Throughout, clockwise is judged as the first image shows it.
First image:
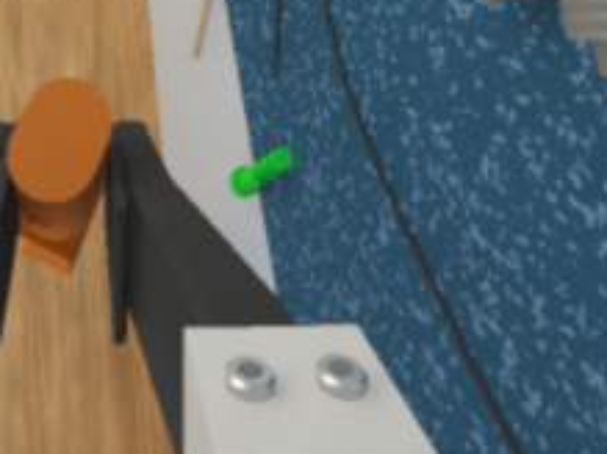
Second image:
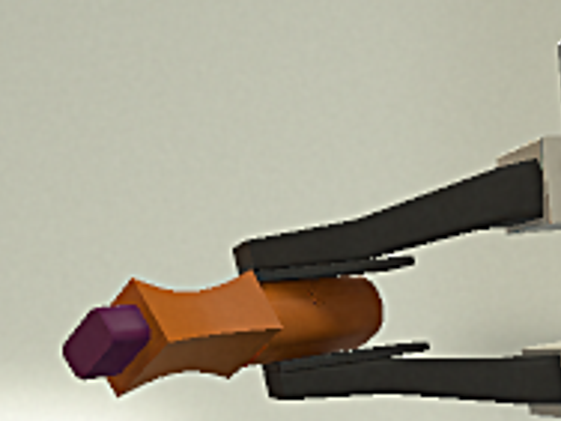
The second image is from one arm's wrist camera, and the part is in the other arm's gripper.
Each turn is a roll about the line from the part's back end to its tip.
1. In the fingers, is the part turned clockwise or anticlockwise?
clockwise
